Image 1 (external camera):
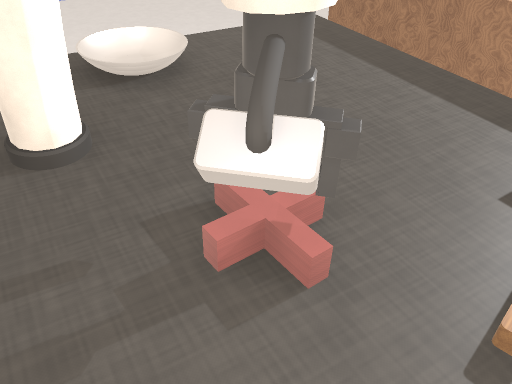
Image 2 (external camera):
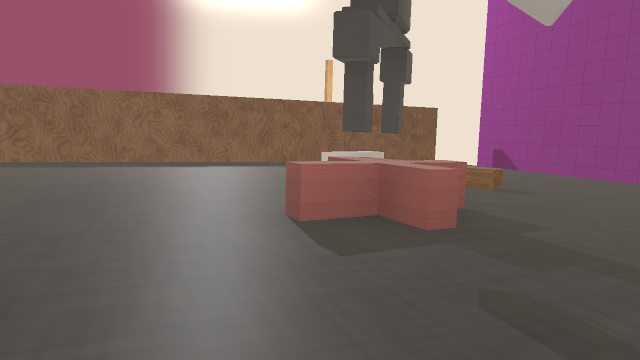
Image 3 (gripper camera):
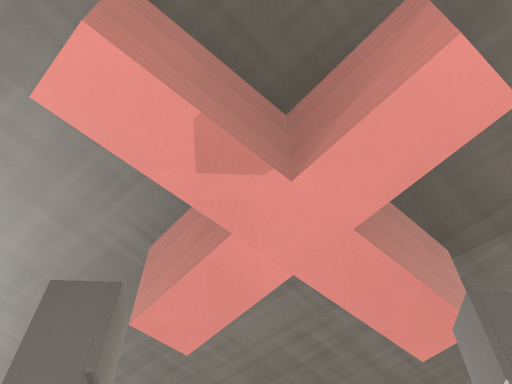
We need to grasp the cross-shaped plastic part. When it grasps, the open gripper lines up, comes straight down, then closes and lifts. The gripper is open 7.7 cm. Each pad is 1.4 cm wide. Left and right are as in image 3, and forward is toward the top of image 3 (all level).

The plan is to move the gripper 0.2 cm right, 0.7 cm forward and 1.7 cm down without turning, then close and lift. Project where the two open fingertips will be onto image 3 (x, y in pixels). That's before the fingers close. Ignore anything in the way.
[143, 230] and [449, 238]

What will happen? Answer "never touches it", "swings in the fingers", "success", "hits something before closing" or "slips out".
never touches it
